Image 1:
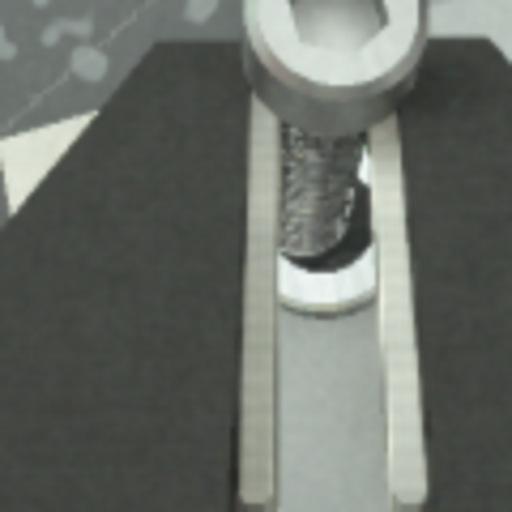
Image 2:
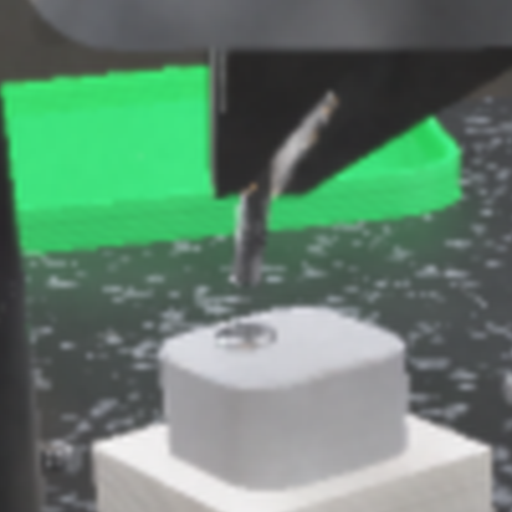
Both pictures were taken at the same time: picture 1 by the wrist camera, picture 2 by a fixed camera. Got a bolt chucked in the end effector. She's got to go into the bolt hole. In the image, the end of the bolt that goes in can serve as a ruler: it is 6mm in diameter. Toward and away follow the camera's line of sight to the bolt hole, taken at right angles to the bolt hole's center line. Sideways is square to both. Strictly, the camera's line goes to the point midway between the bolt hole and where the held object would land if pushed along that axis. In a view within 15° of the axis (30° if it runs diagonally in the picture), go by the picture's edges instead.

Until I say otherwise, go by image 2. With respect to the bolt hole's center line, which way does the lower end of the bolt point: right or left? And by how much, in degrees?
Left, 11°

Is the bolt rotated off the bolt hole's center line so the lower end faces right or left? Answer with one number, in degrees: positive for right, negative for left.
-11

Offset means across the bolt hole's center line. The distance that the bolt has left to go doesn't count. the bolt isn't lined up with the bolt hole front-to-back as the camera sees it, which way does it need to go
back, away from the camera

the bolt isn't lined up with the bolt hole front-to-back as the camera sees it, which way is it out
forward, toward the camera

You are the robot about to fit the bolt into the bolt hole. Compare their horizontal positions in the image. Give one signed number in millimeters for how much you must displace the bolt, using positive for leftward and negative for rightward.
+0.8 mm

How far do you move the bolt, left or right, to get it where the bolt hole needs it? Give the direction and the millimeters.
0.8 mm left

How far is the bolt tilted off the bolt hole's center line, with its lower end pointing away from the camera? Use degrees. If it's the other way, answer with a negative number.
-3

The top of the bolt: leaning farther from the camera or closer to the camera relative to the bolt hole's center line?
Farther

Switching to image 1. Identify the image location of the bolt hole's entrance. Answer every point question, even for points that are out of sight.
(323, 218)

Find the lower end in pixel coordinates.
(300, 209)

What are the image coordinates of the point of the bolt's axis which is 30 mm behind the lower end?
(336, 17)

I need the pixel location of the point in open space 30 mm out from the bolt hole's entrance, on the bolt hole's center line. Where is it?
(252, 40)

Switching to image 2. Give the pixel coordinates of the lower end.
(245, 281)

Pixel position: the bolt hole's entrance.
(244, 331)

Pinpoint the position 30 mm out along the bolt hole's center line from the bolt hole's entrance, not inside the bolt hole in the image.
(233, 177)

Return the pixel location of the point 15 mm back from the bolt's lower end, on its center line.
(255, 203)

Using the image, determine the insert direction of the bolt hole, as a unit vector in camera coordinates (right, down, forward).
[0.07, 0.94, 0.33]

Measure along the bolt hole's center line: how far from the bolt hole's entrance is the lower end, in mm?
10.6 mm

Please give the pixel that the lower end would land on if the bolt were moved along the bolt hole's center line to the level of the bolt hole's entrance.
(249, 335)

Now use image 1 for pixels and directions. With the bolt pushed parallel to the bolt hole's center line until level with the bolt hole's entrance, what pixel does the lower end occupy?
(323, 264)

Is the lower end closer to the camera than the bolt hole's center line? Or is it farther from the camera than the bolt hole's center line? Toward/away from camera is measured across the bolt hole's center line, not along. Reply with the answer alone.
Closer
